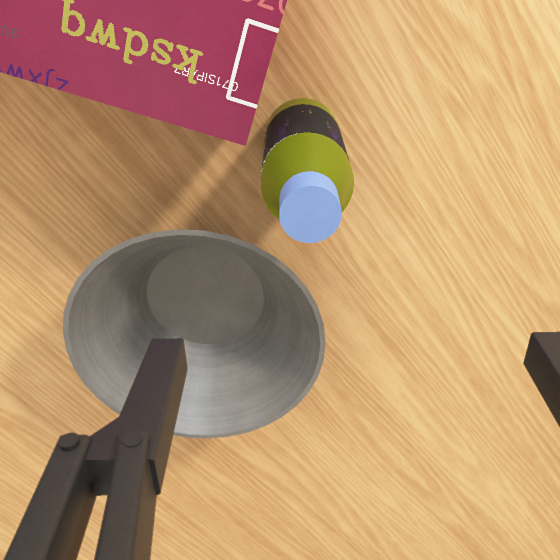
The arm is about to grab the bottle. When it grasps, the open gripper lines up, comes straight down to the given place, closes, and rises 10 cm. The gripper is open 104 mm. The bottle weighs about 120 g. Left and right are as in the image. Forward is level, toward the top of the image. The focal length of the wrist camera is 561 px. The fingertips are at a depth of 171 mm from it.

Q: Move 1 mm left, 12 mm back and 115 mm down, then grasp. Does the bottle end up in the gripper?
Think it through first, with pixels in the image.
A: Open fingertips: [219, 225] and [431, 220]
Their height above the table: 97 mm
Way in: clear.
The fingers overlap it by 20 mm from their tips.
They meet a corner or a slope.
That's too steep for friction to hold.
Answer: No

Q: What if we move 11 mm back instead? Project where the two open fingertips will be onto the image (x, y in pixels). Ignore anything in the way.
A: [188, 381] and [519, 376]

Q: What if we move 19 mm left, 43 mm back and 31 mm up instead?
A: [121, 531] and [470, 527]

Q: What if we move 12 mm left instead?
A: [147, 354] and [488, 348]
